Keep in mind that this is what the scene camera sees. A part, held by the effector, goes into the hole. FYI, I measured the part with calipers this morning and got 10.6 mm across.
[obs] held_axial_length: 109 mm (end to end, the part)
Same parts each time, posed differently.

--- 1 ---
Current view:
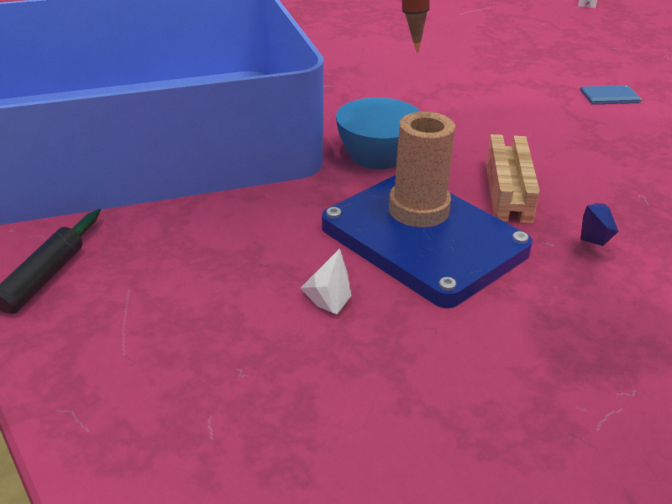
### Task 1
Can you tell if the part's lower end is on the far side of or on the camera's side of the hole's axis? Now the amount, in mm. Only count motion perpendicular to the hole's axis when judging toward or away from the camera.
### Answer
4.8 mm to the far side

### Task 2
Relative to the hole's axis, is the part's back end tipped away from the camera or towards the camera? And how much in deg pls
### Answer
1 deg away

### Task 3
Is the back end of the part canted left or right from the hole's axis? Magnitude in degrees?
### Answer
7 deg left

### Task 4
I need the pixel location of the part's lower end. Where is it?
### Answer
(417, 52)

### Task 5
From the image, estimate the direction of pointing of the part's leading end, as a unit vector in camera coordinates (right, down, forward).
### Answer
[0.10, 0.81, 0.57]

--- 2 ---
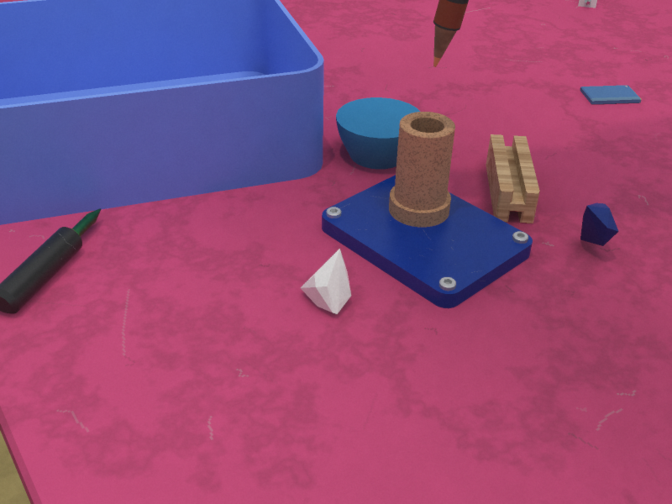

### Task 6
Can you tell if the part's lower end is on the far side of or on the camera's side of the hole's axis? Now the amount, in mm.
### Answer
3.0 mm to the camera's side

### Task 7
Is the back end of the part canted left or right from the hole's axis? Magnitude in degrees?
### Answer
10 deg right

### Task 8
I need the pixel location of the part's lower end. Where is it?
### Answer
(434, 66)

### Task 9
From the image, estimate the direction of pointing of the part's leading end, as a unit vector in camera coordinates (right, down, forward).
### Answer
[-0.19, 0.78, 0.59]

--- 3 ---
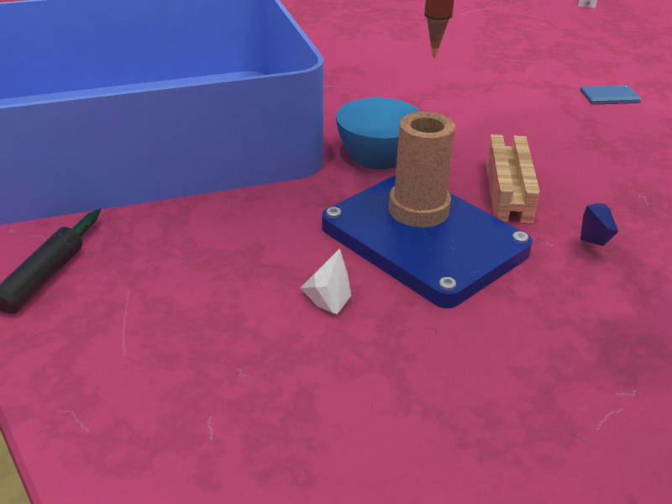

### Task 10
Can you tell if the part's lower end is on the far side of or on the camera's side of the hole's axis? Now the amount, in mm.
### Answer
0.0 mm

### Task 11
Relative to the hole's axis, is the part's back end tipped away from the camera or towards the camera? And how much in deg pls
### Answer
0 deg

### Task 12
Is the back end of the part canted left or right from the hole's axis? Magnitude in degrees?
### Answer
0 deg

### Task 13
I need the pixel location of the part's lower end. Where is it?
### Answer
(434, 57)

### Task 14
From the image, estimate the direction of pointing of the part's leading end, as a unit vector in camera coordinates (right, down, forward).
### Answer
[-0.02, 0.80, 0.60]

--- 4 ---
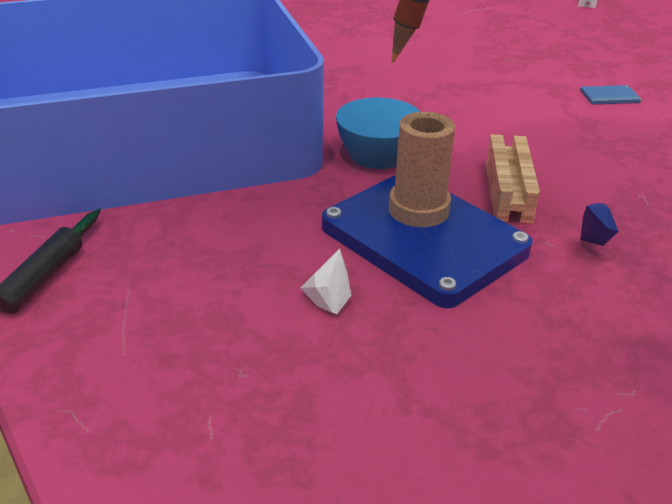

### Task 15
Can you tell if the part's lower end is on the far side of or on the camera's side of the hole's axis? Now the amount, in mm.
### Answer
3.3 mm to the camera's side

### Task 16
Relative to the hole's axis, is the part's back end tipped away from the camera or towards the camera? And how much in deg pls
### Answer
1 deg towards

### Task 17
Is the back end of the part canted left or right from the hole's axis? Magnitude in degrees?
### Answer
15 deg right

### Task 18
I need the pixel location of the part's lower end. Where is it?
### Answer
(392, 62)

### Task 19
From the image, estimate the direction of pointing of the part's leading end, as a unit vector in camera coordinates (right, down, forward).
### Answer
[-0.27, 0.74, 0.61]

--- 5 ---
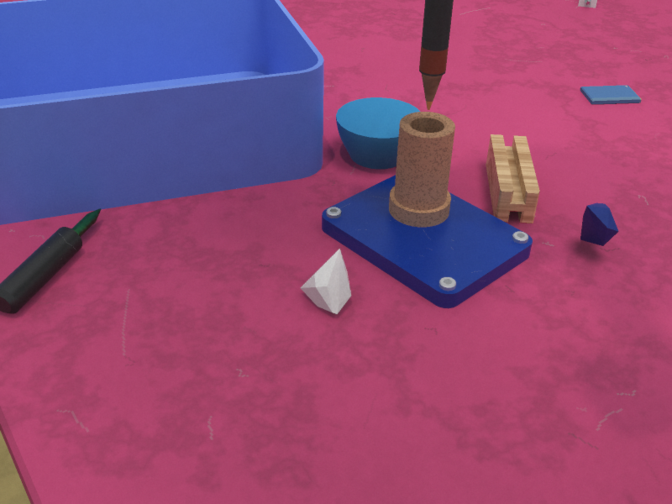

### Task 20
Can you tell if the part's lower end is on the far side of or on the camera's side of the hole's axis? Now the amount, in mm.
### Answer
1.1 mm to the far side

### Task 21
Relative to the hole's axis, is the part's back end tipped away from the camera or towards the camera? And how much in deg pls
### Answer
0 deg

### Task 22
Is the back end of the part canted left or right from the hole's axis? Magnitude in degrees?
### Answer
0 deg

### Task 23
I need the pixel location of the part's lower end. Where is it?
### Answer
(428, 109)

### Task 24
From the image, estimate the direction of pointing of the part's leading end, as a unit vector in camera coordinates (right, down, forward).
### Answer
[-0.02, 0.80, 0.60]

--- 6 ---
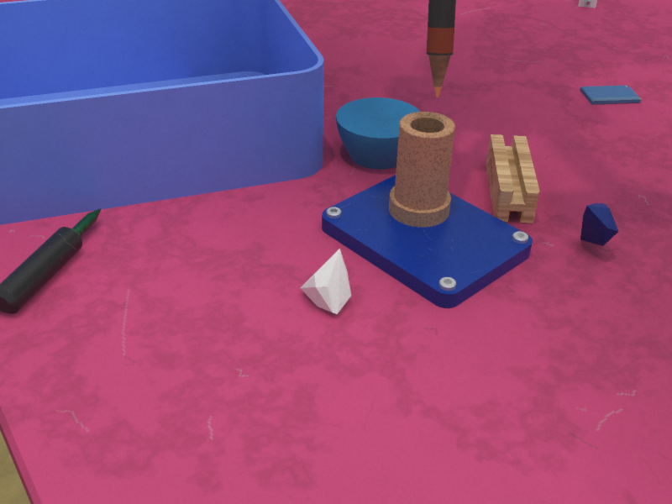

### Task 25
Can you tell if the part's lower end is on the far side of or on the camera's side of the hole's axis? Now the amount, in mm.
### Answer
0.8 mm to the far side

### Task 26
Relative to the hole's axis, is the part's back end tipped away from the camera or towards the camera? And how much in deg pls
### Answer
18 deg away

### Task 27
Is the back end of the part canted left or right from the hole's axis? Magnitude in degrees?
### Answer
3 deg left

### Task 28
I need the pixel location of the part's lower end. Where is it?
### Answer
(437, 97)

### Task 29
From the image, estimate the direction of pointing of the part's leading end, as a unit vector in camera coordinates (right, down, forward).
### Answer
[-0.01, 0.95, 0.33]
